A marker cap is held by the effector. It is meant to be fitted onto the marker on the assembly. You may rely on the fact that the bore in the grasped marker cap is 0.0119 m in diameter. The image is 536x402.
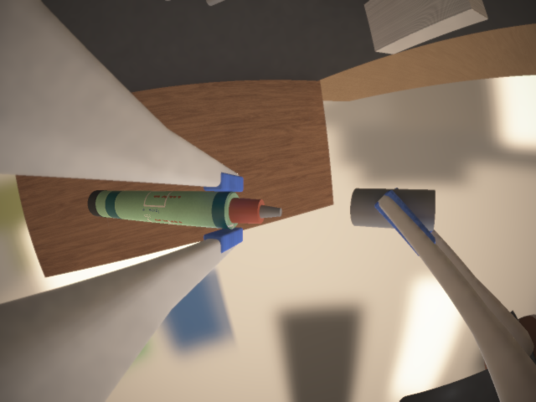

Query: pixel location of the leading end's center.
(355, 207)

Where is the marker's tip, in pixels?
(280, 212)

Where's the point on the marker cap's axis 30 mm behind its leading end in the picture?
(431, 210)

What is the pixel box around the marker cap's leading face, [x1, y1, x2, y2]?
[349, 188, 359, 225]

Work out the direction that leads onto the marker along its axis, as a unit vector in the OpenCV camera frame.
[-0.96, -0.02, 0.28]

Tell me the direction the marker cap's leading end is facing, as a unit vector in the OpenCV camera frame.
[-0.82, -0.03, 0.57]

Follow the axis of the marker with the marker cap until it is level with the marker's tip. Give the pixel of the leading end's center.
(284, 205)

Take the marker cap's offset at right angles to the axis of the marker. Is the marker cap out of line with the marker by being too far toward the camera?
No

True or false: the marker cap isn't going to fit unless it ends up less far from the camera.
True

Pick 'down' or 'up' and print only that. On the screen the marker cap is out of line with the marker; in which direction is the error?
up

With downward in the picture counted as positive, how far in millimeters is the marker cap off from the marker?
-2.8 mm

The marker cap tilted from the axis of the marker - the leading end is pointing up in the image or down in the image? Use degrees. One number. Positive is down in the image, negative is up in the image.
-1

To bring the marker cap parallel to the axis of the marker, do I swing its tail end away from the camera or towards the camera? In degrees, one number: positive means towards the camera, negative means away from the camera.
-18

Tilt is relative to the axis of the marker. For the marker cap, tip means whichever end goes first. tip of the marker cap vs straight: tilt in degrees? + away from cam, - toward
+18°
